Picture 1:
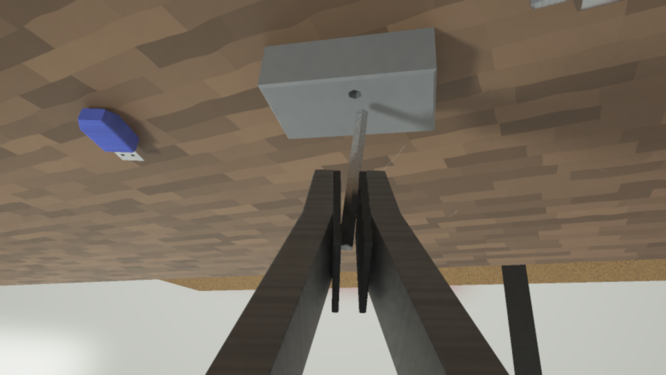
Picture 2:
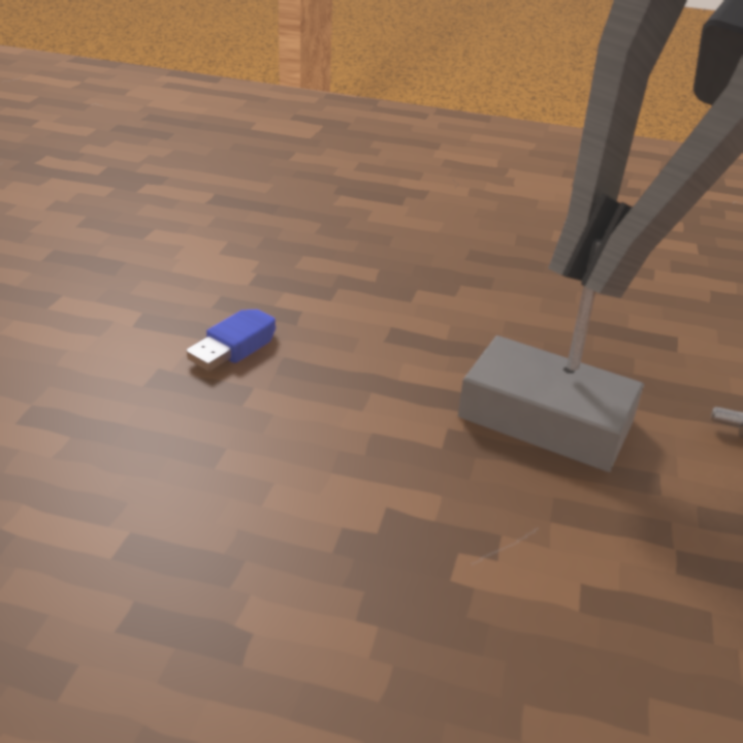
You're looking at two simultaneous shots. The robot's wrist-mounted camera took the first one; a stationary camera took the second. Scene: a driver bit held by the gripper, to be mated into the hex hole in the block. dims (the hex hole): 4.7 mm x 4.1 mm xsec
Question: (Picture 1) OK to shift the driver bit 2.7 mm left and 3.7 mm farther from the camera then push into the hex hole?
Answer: No. That move goes the wrong way. Swing the driver bit's tail end 3.4° right and 6.1° farther from the camera, pivoting on its tip. Twist it 13.1° counterclockwise, as seen from its tail end. Move the driver bit 2.7 mm left and 3.7 mm closer to the camera. Then slide it straight in.
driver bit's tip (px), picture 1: [362, 112]
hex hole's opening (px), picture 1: [354, 94]
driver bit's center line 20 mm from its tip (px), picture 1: [355, 162]
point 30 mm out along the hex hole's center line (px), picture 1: [350, 176]
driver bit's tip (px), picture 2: [572, 368]
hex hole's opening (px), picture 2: [568, 370]
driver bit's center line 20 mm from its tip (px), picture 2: [583, 317]
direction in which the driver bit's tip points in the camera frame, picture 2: [-0.07, 0.87, 0.49]
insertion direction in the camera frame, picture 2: [-0.05, 0.80, 0.60]
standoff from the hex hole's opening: 4.4 mm
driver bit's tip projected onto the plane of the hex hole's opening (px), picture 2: [570, 377]
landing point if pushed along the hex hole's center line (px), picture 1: [362, 102]

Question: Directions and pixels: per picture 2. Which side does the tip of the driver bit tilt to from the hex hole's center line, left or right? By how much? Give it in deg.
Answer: 1.0° right

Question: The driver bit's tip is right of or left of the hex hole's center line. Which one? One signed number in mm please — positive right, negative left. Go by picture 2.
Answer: 1.1
